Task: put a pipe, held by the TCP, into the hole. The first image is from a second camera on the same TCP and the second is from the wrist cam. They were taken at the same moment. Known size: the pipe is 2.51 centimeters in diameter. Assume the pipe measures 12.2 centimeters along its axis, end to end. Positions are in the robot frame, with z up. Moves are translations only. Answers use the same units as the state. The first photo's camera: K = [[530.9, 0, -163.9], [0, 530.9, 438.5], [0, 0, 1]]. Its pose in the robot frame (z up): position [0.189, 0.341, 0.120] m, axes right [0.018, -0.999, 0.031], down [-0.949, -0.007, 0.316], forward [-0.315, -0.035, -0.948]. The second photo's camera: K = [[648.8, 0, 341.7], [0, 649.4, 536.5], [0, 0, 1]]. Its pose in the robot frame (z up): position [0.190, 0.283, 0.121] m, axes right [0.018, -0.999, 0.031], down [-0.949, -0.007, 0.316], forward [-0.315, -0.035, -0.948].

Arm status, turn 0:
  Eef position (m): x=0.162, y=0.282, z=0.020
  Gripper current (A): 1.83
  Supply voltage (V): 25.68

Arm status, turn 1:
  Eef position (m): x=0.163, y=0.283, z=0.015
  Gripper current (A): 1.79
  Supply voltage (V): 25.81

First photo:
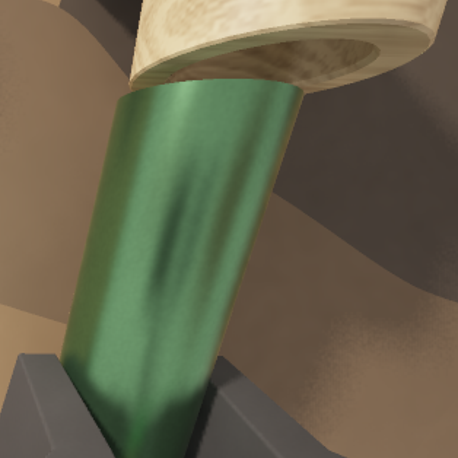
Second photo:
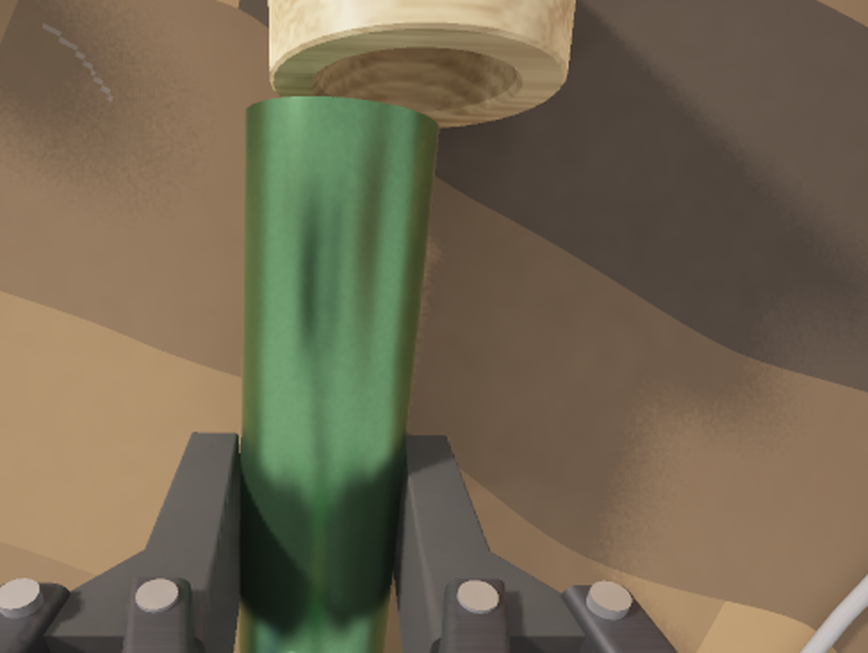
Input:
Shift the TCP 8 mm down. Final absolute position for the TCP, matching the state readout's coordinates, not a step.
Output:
x=0.163, y=0.283, z=0.007
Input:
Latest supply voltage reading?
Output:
25.81 V
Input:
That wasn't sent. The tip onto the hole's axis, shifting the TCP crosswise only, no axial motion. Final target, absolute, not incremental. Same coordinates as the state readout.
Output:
x=0.163, y=0.274, z=0.014
